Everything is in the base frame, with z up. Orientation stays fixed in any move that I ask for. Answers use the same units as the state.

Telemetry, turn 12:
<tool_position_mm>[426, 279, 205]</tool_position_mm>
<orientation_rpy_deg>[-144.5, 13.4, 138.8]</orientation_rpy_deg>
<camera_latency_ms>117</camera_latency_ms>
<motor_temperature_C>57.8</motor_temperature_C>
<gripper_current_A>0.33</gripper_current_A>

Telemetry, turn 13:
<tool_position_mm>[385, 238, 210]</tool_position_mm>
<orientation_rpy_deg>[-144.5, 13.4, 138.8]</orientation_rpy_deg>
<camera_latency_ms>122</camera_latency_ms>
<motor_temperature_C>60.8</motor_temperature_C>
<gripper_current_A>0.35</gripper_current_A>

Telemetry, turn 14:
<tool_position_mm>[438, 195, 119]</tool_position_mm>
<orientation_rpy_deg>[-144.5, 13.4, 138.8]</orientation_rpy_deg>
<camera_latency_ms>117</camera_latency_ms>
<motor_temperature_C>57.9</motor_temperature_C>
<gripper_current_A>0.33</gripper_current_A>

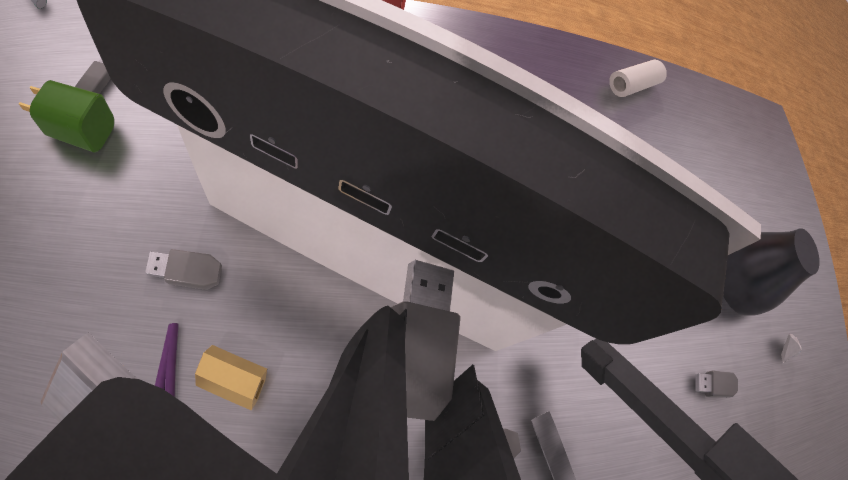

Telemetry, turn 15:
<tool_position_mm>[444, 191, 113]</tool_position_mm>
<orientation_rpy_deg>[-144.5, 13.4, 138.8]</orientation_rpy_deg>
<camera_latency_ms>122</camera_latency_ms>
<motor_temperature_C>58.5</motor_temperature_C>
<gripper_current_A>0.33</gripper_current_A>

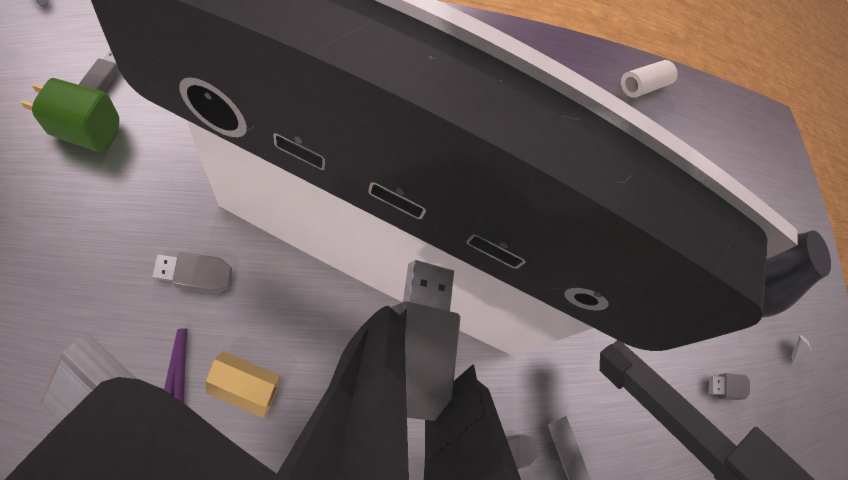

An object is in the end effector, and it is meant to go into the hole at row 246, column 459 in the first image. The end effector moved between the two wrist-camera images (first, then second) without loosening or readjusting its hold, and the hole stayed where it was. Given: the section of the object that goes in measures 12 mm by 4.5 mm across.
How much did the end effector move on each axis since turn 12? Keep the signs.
[18, -88, -92]
